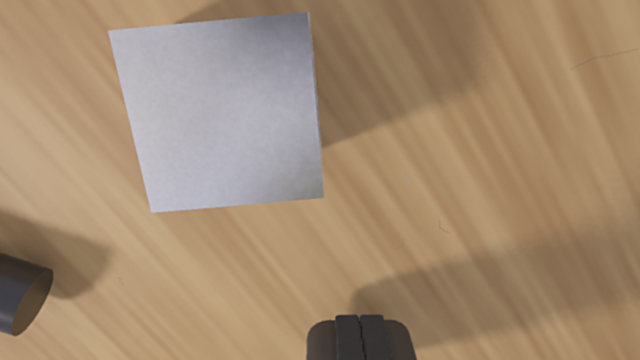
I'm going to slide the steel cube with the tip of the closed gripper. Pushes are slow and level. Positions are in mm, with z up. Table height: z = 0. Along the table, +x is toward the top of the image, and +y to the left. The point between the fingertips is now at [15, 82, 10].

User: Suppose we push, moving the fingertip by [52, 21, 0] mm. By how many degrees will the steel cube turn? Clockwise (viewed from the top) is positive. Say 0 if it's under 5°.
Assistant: 0

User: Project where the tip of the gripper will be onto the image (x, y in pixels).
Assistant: [262, 145]

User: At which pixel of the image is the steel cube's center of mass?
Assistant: [238, 102]
